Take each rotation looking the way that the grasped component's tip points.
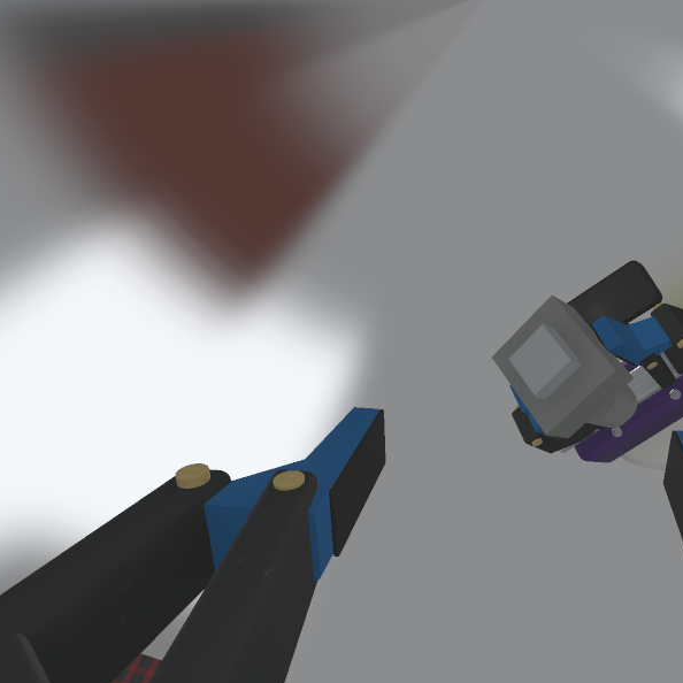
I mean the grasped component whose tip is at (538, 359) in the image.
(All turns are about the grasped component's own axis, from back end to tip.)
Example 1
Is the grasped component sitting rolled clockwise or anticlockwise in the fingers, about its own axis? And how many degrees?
clockwise, 8.8°
